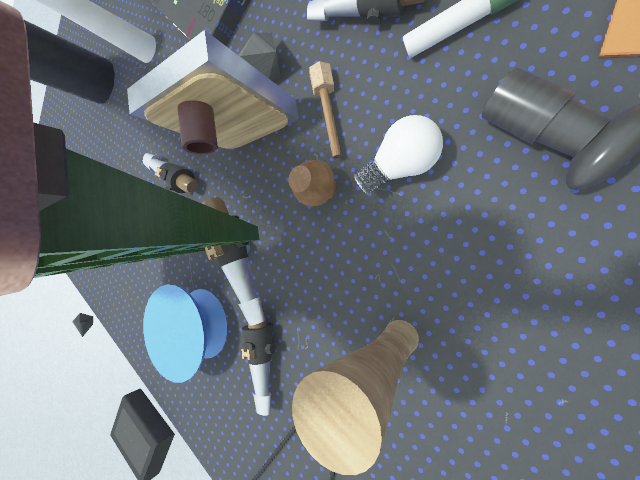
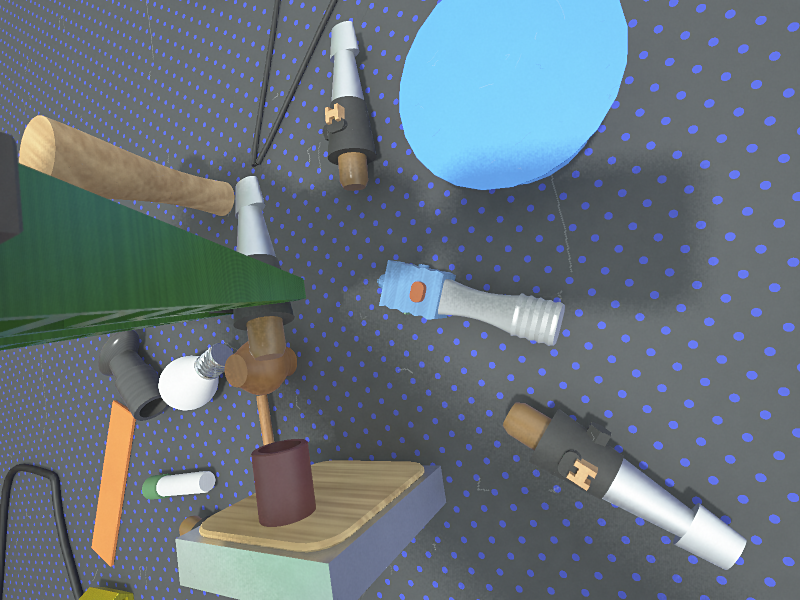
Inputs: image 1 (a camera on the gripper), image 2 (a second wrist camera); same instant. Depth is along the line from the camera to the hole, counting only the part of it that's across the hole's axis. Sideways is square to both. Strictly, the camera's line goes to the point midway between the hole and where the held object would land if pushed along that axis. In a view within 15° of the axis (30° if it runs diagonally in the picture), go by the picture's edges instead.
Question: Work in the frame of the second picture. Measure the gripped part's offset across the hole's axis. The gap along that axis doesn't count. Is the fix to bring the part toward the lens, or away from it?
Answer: Toward the lens, 2.5 mm.
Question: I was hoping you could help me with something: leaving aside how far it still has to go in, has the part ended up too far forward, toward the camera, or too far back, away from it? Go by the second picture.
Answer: back
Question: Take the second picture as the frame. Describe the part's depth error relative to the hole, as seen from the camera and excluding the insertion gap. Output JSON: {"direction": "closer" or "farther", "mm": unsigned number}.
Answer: {"direction": "farther", "mm": 2.5}
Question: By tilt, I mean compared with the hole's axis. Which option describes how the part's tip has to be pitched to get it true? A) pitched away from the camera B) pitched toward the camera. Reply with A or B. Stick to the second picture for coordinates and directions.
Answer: A
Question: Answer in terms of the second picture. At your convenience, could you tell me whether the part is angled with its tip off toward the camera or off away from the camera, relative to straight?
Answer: Toward
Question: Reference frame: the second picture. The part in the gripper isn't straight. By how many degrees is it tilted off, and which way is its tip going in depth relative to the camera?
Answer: 13°, tip toward the camera
